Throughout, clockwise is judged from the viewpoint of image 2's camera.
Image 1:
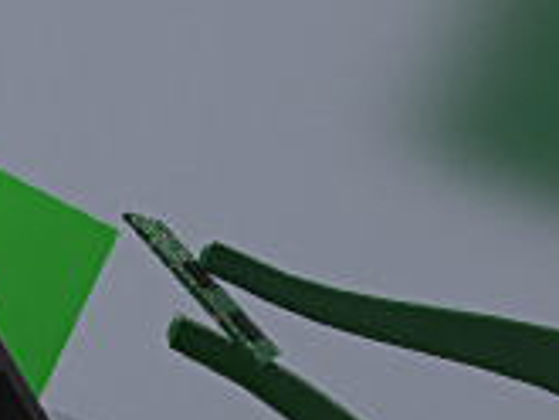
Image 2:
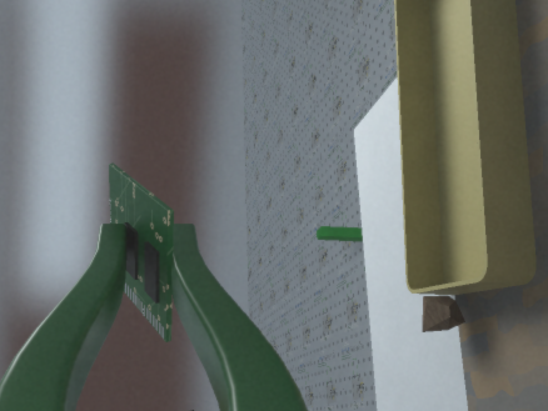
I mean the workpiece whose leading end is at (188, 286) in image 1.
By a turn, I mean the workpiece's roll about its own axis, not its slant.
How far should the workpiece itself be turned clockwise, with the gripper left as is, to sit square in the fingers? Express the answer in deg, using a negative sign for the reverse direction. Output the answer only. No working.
24
